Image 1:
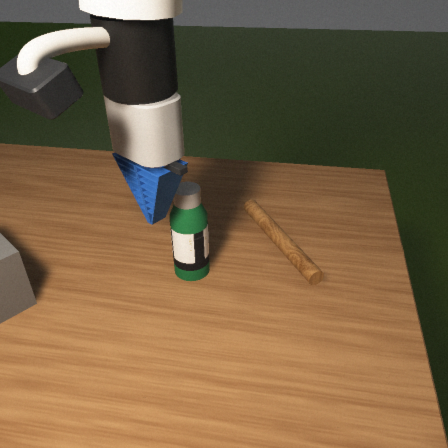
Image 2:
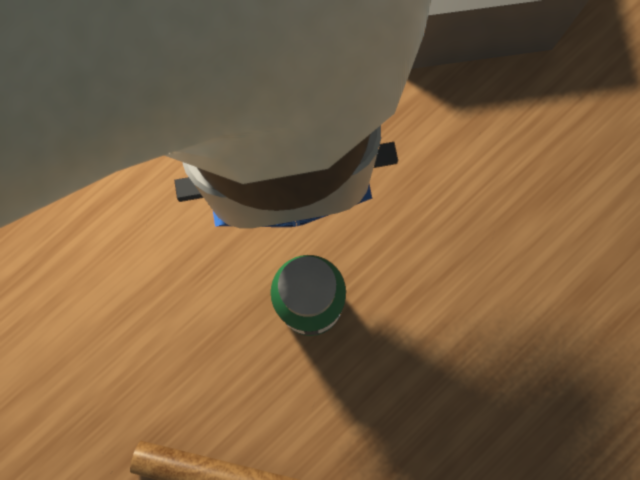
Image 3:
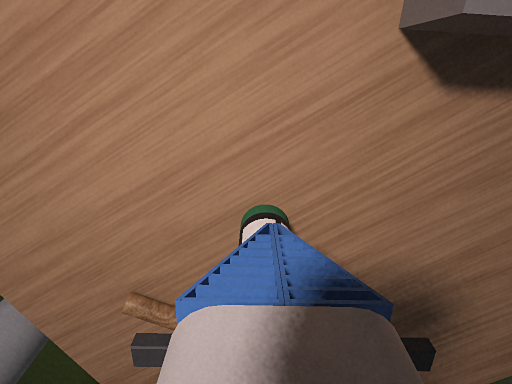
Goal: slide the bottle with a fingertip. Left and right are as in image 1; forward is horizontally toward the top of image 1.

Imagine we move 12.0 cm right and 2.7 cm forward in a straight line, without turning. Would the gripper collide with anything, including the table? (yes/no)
yes
